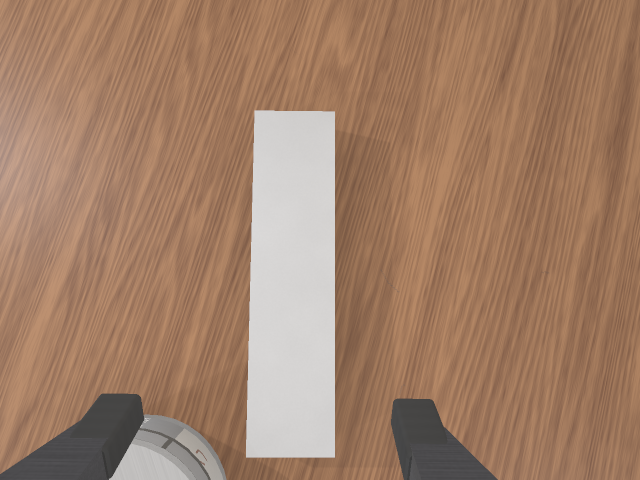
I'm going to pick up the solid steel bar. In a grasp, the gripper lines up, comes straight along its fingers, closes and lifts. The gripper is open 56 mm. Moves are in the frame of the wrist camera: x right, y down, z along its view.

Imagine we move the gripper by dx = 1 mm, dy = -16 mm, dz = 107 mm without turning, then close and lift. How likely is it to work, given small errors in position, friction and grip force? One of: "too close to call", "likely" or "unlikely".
likely
